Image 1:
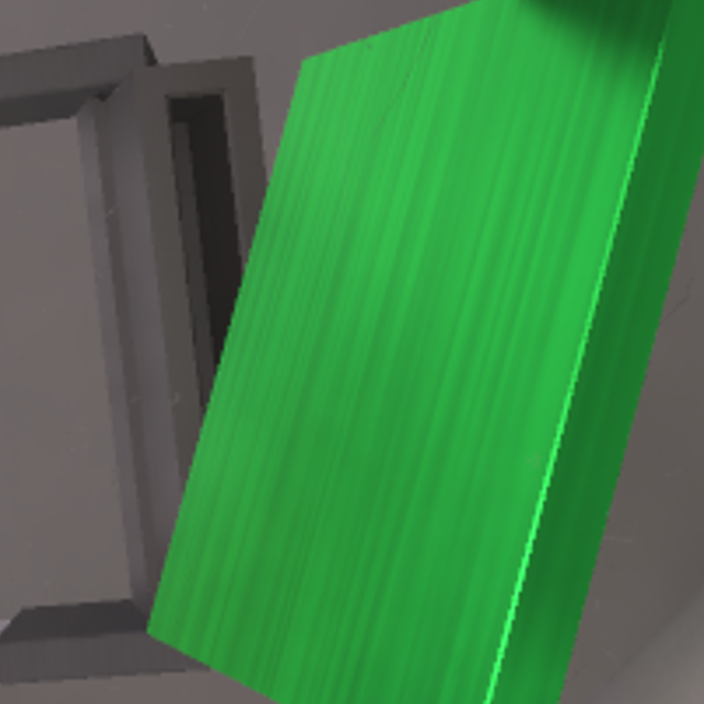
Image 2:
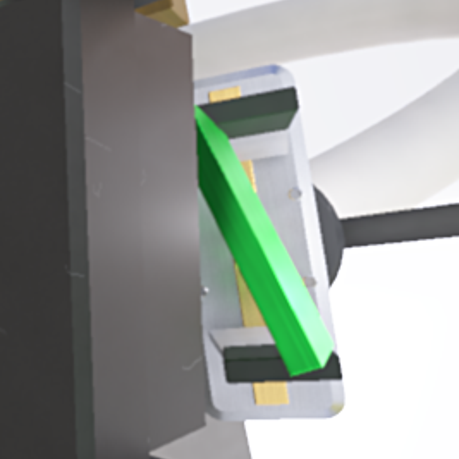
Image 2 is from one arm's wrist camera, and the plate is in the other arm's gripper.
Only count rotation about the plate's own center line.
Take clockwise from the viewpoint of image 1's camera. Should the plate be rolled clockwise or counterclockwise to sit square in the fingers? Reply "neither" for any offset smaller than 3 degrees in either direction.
counterclockwise

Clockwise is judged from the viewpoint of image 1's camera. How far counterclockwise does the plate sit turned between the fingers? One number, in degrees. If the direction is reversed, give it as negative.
-16

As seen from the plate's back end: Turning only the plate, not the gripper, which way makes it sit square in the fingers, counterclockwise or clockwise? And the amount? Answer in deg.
counterclockwise, 16 degrees
